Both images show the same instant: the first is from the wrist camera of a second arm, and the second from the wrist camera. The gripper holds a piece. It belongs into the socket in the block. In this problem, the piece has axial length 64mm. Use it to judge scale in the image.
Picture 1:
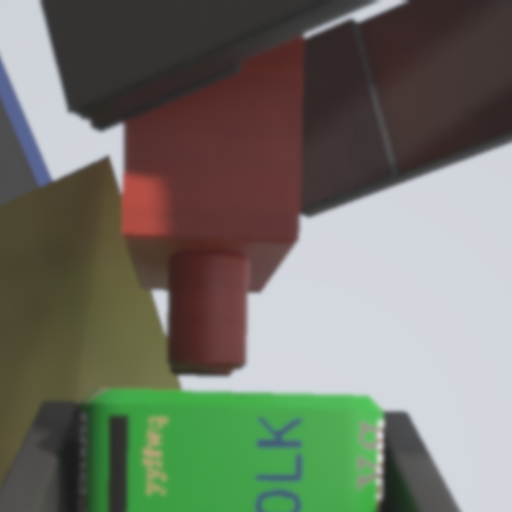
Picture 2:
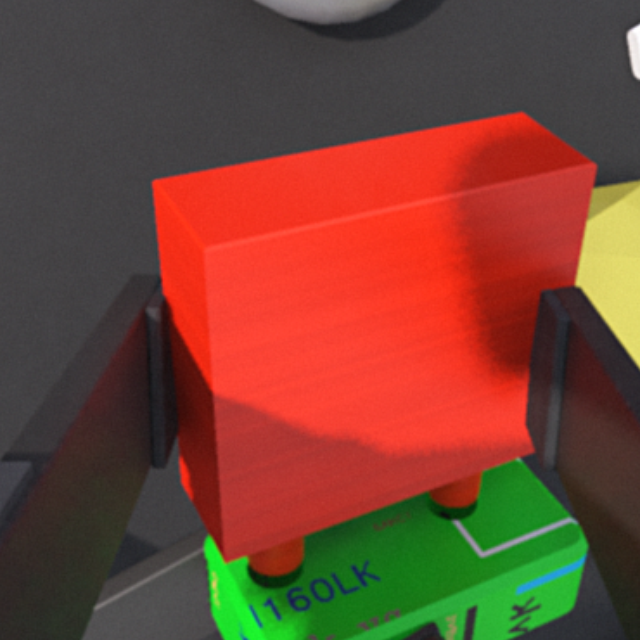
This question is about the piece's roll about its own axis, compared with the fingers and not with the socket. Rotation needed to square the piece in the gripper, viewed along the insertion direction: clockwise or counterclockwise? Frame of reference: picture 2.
Clockwise
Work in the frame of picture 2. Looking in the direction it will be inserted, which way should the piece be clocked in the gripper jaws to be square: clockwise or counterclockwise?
Clockwise
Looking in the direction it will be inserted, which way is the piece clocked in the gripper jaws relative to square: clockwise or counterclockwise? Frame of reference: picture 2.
Counterclockwise
